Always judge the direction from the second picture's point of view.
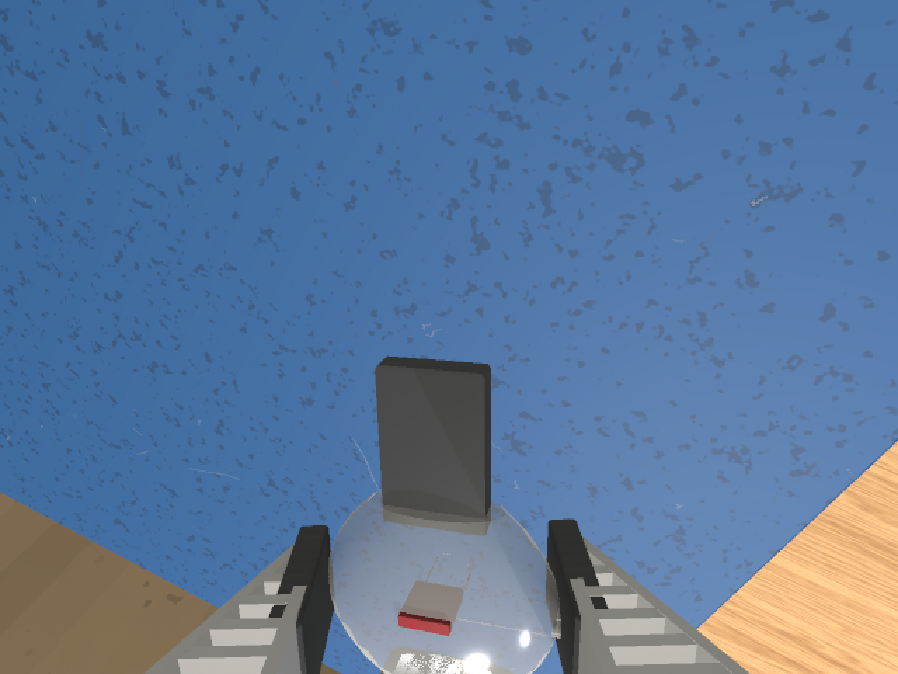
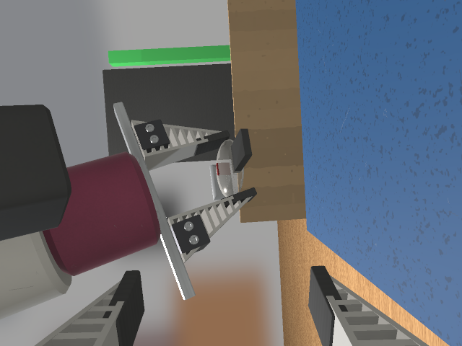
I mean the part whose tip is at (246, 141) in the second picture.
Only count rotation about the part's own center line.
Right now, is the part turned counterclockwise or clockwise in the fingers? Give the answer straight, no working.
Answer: clockwise
